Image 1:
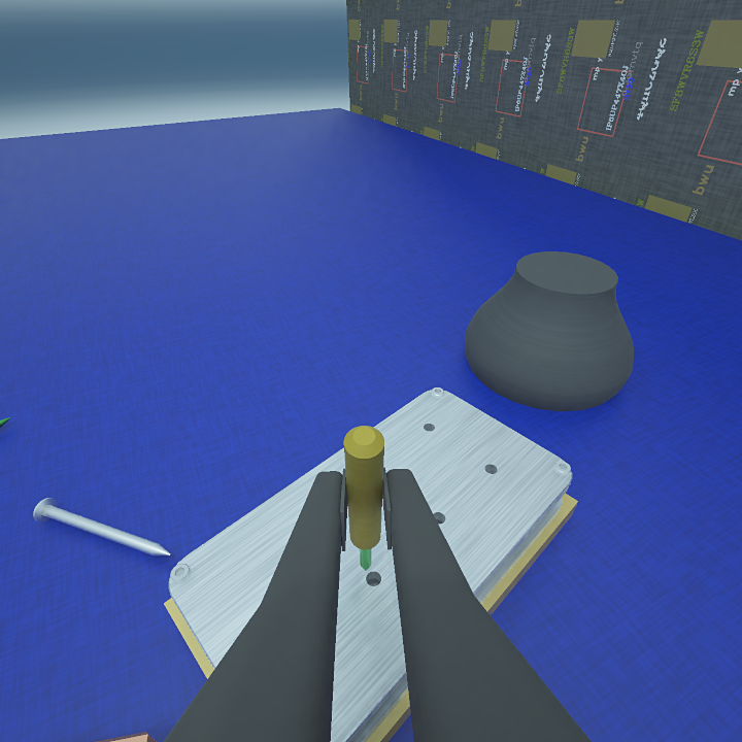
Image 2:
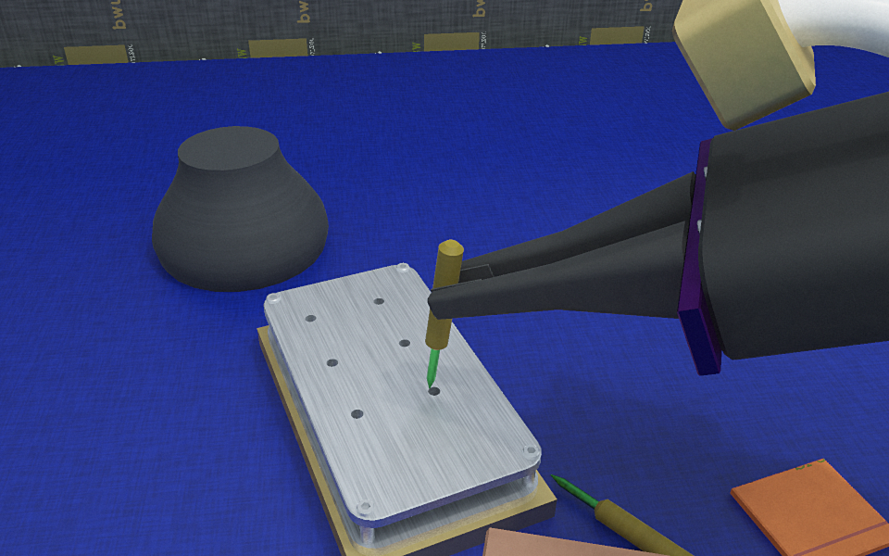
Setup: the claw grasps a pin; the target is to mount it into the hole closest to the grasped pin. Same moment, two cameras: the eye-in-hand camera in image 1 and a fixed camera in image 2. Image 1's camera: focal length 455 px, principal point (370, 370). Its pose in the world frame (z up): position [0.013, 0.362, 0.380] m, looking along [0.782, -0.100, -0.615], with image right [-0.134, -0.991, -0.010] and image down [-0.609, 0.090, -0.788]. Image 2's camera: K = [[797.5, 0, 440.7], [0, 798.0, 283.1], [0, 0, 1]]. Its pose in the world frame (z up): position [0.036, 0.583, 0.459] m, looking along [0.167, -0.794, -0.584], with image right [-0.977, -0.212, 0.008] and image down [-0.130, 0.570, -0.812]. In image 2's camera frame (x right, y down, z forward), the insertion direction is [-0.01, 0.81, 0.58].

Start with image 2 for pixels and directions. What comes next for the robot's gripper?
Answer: Tilt the pin's top 6 deg left, pivoting on its lower end. Shift the pin 1.9 mm right and 2.0 mm away from the camera. Then guide it straight in.
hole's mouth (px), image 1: (373, 578)
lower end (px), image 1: (365, 569)
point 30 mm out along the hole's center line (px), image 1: (372, 525)
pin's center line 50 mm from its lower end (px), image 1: (364, 486)
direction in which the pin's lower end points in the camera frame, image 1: [0.00, 0.71, 0.70]
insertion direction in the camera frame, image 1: [0.01, 0.79, 0.62]
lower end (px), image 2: (429, 388)
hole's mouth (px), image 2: (434, 391)
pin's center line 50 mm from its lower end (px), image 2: (444, 289)
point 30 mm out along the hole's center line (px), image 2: (434, 333)
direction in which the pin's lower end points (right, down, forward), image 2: [-0.12, 0.79, 0.60]
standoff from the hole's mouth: 3.5 mm
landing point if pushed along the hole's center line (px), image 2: (429, 394)
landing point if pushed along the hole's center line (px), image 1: (365, 575)
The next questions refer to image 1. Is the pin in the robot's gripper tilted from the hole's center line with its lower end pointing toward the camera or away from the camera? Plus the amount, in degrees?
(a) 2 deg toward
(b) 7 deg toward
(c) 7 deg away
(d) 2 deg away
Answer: c
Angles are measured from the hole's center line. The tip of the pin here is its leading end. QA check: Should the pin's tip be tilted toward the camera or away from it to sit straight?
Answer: The tip should be tilted 7° toward the camera.
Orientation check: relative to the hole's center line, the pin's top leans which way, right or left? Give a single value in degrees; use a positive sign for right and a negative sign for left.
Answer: 1
